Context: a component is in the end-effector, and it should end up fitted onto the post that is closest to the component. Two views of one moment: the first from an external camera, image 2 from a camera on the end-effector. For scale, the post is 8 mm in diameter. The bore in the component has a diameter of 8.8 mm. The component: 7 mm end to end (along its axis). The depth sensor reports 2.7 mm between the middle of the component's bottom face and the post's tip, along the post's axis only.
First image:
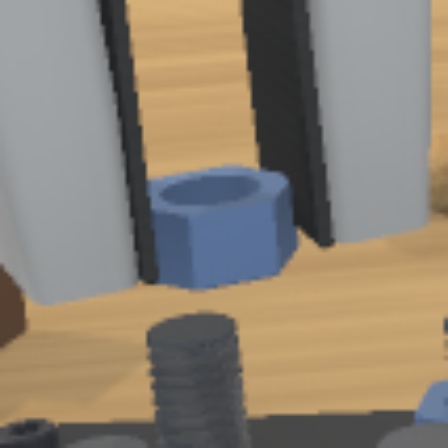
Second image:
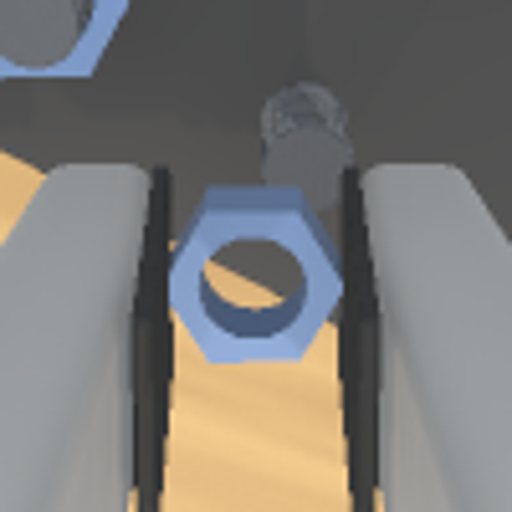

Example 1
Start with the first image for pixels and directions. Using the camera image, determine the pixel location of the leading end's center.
[217, 264]
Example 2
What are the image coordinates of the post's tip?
[190, 327]
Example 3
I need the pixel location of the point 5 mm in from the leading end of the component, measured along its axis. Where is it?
[212, 209]
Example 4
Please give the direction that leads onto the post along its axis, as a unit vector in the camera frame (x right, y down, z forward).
[0.07, 0.98, 0.20]
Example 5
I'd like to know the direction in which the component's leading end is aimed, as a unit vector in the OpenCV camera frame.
[0.05, 0.98, 0.19]
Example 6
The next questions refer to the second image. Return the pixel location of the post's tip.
[307, 171]
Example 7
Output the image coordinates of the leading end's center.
[254, 259]
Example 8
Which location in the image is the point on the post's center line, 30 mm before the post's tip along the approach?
[318, 300]
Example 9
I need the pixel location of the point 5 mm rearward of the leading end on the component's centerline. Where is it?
[253, 280]
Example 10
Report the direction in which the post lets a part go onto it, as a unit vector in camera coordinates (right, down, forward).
[0.00, -0.36, 0.93]
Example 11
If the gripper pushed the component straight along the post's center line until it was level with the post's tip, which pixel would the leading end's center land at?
[254, 248]
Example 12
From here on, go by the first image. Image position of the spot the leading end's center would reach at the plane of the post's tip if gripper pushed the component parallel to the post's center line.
[220, 294]
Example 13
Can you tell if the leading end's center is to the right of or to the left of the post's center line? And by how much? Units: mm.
right, 3 mm
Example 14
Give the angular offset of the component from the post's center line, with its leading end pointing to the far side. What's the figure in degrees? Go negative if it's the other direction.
0
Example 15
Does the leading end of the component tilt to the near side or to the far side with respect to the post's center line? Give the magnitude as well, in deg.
0°
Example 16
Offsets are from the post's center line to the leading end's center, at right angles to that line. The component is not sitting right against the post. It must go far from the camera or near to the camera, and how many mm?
Near to the camera, by 8 mm.
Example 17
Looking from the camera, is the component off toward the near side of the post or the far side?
Far side
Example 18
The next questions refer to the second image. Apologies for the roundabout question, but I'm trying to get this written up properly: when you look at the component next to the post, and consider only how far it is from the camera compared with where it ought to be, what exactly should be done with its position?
Move it closer to the camera
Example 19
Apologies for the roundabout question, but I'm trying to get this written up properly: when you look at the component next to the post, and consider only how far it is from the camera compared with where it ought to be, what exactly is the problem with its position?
It's too far from the camera
